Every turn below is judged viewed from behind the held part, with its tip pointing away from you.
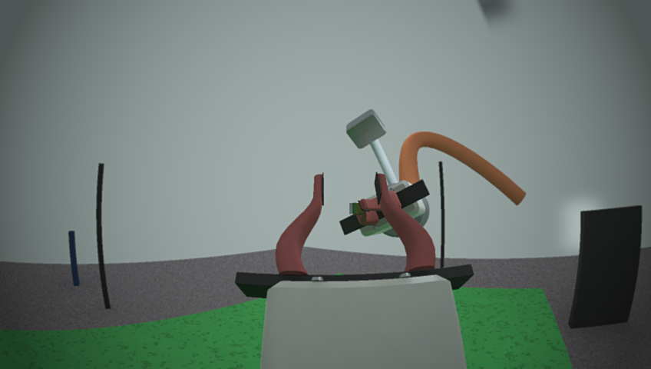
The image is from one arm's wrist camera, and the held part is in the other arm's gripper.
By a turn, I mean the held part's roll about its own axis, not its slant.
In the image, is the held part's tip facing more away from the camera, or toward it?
toward
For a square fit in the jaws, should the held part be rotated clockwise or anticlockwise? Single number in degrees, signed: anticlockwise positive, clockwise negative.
-23.9
